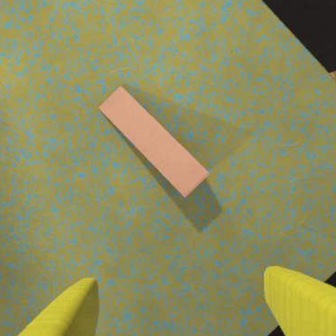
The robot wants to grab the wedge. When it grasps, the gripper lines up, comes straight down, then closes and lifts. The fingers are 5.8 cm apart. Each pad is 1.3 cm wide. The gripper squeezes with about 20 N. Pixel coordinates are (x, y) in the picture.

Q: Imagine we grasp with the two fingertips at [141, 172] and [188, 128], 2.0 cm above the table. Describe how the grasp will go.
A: It's held firmly, and lifts cleanly.
